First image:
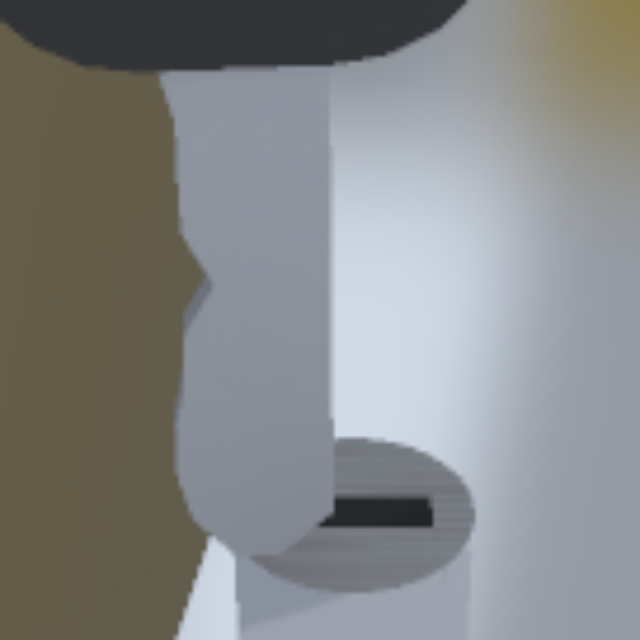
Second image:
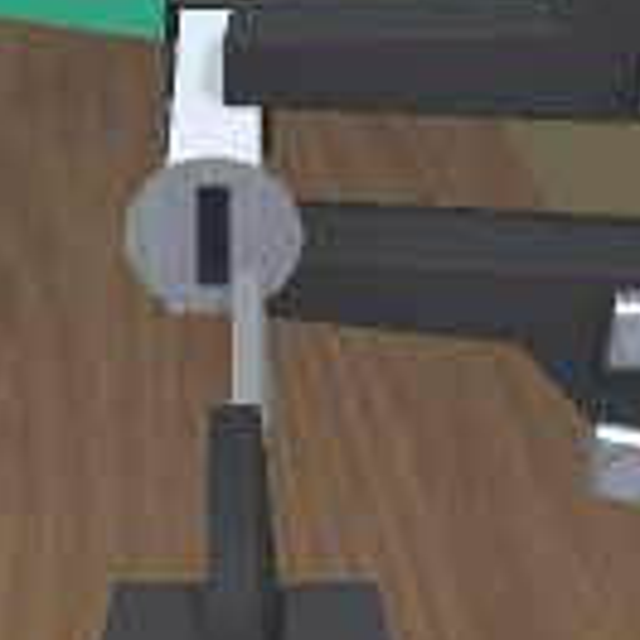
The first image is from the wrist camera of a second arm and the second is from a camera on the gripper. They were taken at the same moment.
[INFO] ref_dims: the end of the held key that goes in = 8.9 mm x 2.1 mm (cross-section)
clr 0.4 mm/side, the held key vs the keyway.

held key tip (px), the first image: (258,543)
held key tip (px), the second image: (251,296)
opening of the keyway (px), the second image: (213,237)

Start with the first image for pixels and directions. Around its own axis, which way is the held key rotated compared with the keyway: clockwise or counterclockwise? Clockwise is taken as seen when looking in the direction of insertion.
counterclockwise
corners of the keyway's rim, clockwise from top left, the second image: (196,185), (230,185), (230,287), (197,286)
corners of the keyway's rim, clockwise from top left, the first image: (274,497), (431,497), (432,526), (273,526)
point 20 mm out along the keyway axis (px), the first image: (352,226)
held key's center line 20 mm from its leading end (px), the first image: (246,254)
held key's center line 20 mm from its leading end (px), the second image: (250,425)
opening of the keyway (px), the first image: (352,511)

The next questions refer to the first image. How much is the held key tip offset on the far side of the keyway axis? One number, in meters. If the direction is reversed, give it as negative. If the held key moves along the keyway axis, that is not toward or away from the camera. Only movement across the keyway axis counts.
-0.0030
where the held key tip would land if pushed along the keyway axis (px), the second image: (251,295)
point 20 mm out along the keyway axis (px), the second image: (209,361)
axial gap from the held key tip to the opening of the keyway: 0.0002 m
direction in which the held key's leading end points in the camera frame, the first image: [0.00, 0.77, 0.64]
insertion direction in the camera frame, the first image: [0.00, 0.77, 0.64]
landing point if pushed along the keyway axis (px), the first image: (258,545)
